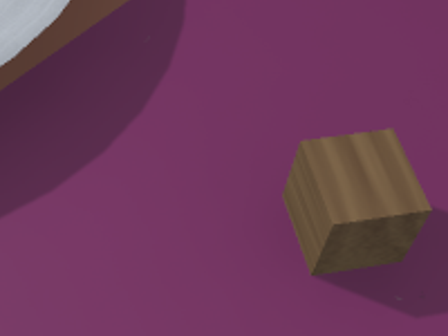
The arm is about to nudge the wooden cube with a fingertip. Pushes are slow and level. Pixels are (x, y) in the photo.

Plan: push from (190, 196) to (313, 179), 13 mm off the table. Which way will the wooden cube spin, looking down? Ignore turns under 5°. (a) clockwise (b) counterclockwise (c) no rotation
a
